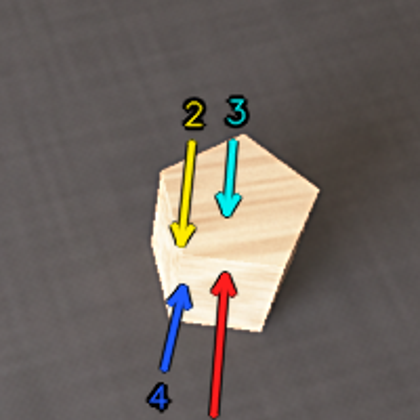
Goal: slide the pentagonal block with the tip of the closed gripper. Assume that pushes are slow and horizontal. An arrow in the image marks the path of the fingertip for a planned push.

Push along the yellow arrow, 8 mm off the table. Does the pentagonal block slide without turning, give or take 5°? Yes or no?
No
